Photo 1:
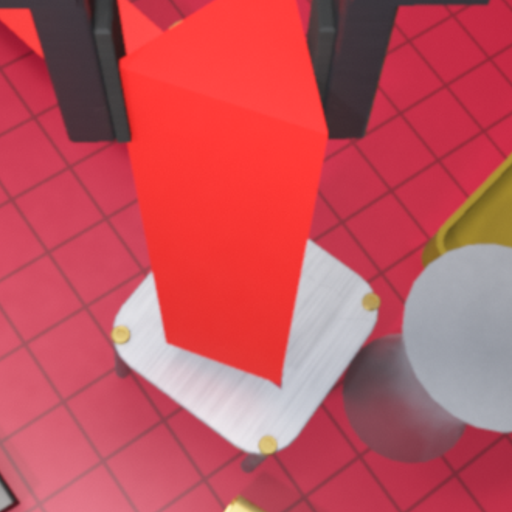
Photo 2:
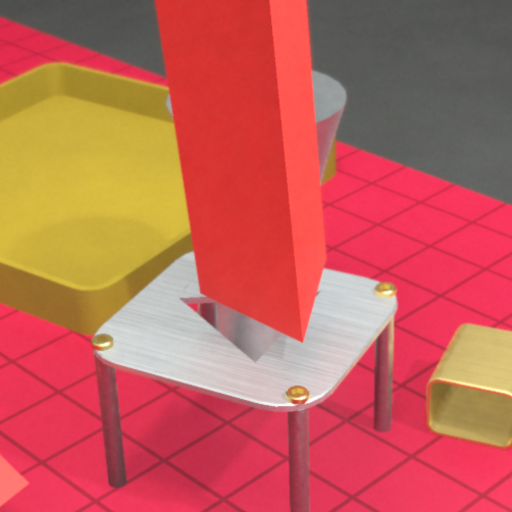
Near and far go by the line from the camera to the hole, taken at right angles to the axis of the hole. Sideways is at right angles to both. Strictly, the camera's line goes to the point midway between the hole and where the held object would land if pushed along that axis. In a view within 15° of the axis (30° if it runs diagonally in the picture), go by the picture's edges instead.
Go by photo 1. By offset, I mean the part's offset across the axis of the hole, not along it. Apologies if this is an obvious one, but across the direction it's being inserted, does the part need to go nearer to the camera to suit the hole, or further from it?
further
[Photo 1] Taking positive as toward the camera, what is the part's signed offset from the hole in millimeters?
+7.5 mm
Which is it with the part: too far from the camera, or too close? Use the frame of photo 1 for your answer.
Too close to the camera, 7.5 mm.
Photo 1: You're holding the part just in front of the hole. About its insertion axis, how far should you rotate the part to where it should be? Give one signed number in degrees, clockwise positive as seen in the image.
+15.2°
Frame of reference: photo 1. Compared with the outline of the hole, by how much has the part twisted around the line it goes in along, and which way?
Anticlockwise, 15.2°.
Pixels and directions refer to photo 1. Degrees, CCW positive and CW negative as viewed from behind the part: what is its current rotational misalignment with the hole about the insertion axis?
15.2°
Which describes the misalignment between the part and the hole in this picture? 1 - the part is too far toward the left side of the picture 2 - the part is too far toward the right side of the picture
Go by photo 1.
1
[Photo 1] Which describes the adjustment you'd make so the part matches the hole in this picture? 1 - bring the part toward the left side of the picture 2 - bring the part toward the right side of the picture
2
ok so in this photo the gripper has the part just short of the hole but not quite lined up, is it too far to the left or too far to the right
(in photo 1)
too far to the left
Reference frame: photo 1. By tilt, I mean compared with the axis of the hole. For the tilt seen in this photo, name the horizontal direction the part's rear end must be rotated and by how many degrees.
Right, 7.3°
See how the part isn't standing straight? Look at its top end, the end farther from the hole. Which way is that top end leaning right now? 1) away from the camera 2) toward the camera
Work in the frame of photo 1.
1
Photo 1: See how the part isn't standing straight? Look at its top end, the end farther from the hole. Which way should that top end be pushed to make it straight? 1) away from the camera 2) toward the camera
2
